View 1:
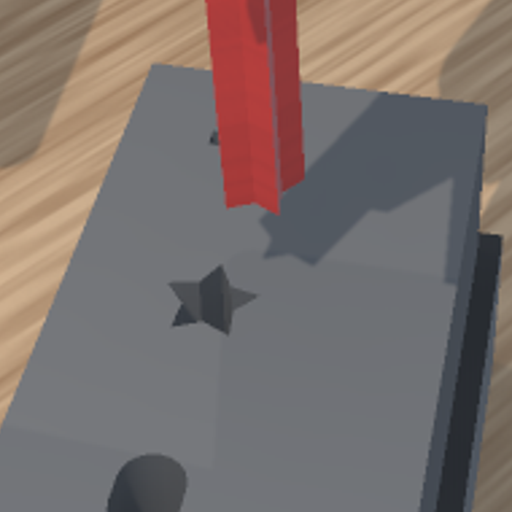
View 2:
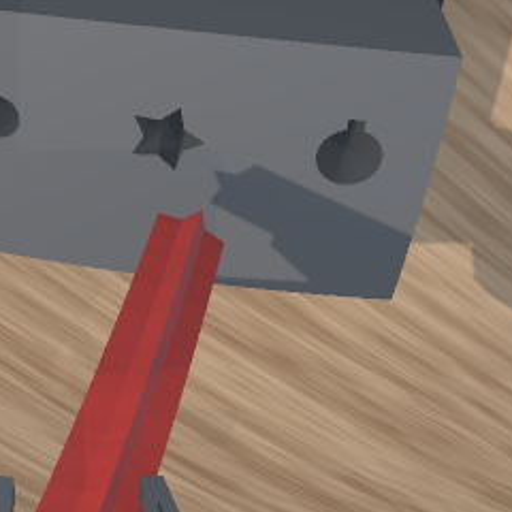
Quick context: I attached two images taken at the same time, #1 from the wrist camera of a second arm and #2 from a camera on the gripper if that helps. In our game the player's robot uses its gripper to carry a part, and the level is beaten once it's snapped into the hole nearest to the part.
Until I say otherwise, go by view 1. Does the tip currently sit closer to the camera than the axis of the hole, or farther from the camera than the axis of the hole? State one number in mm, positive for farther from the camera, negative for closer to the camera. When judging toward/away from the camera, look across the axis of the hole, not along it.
+4.4
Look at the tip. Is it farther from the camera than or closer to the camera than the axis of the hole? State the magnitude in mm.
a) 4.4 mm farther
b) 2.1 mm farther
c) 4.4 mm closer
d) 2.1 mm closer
a
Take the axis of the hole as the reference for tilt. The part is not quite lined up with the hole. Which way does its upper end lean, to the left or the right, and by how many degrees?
To the left, 1.8°
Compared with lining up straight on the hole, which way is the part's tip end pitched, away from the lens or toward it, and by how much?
Away from the lens, 5.3°
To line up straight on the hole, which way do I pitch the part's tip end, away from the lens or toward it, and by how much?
Toward the lens, 5.3°
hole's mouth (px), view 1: (209, 300)
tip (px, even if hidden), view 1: (260, 187)
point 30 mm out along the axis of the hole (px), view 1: (200, 142)
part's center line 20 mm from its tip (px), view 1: (252, 86)
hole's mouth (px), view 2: (165, 138)
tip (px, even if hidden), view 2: (187, 232)
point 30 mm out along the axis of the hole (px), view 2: (139, 251)
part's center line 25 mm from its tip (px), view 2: (150, 343)
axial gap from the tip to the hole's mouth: 17.1 mm
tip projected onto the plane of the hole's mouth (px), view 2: (197, 171)
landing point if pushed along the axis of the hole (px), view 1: (263, 274)
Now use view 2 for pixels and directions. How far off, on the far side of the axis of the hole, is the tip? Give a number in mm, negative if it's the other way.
+5.9
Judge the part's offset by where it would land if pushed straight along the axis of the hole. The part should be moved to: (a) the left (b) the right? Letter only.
a
